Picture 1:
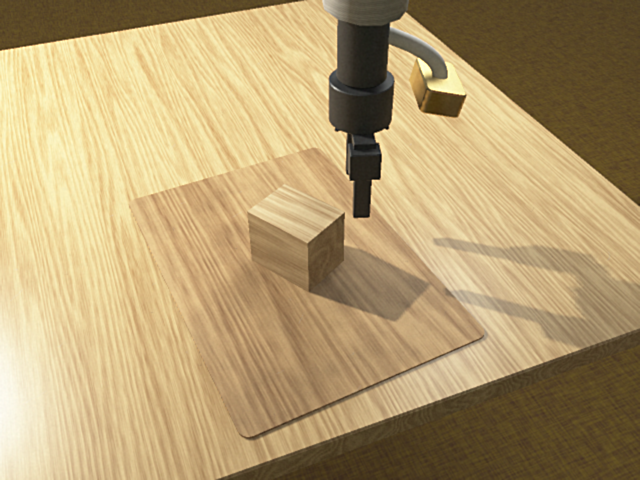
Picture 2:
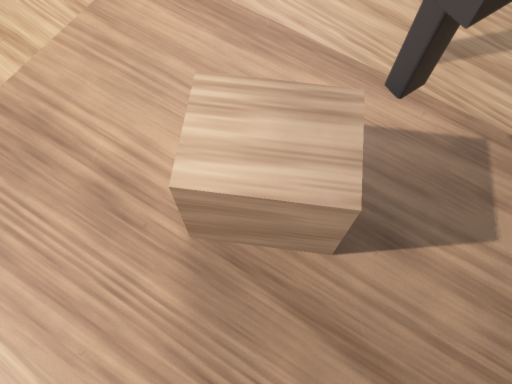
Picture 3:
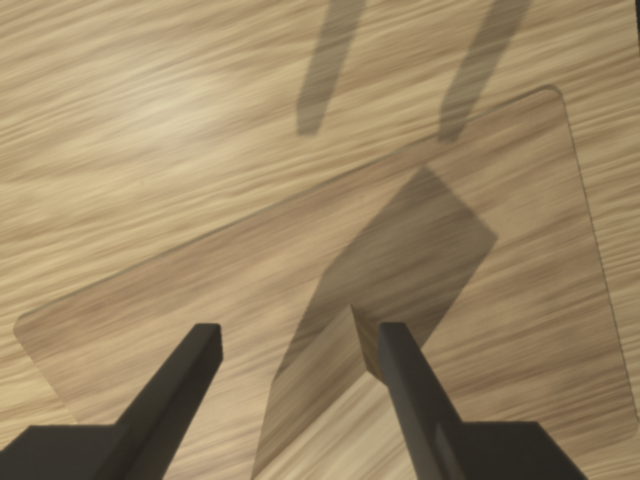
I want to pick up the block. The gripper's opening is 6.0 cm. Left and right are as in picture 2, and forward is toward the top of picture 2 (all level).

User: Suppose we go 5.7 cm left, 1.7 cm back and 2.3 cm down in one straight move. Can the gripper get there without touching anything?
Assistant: No
